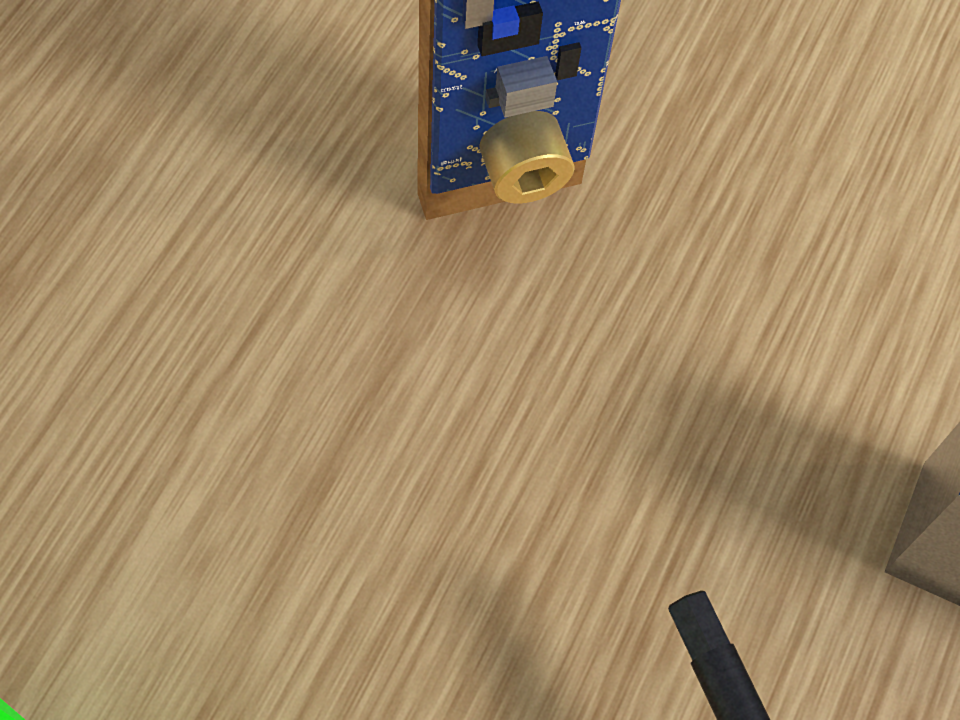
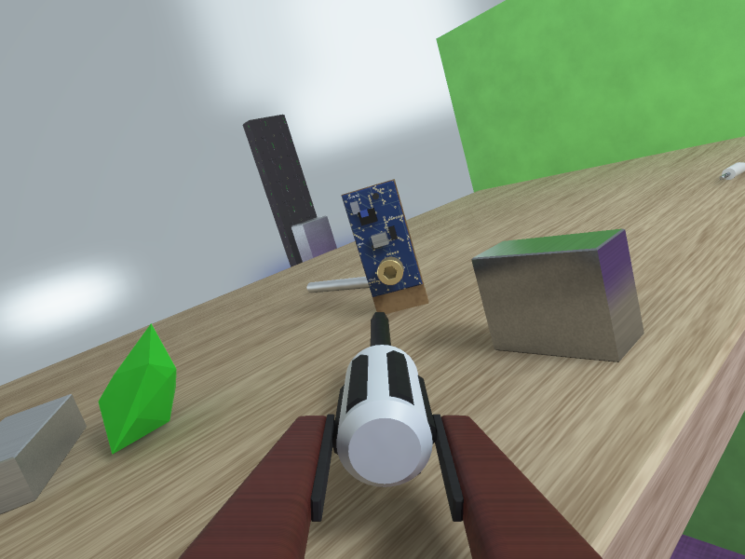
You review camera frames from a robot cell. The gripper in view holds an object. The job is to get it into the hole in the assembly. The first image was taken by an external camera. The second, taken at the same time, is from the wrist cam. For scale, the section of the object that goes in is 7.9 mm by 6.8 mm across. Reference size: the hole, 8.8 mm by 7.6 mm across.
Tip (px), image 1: x=686, y=599
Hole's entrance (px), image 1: x=535, y=180
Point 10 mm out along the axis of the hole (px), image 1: x=551, y=224
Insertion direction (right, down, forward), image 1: [-0.29, -0.87, 0.40]
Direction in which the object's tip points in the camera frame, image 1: [-0.38, -0.84, 0.39]
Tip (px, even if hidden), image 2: x=379, y=319
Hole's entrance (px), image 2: x=390, y=272
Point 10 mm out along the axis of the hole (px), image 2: x=389, y=276
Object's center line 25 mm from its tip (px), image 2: x=380, y=337
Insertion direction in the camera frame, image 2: [0.10, -0.24, 0.97]
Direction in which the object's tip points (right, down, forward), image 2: [0.00, -0.21, 0.98]
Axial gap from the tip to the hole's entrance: 85 mm
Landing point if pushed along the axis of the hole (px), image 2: x=390, y=275
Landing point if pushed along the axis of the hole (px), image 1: x=535, y=185
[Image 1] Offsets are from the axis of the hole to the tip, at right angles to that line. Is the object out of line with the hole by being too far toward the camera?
No
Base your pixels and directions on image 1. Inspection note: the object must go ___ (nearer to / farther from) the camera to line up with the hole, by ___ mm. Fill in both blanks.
Nearer to, 1 mm
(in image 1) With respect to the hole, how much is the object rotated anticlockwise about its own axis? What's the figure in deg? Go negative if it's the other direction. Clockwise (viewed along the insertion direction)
-16
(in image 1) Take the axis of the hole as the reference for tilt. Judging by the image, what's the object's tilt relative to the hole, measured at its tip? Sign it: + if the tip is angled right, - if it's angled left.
-6°
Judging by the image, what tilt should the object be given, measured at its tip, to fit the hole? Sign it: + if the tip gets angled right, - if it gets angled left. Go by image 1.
6°
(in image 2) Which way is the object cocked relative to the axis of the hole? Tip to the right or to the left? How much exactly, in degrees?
5 deg left
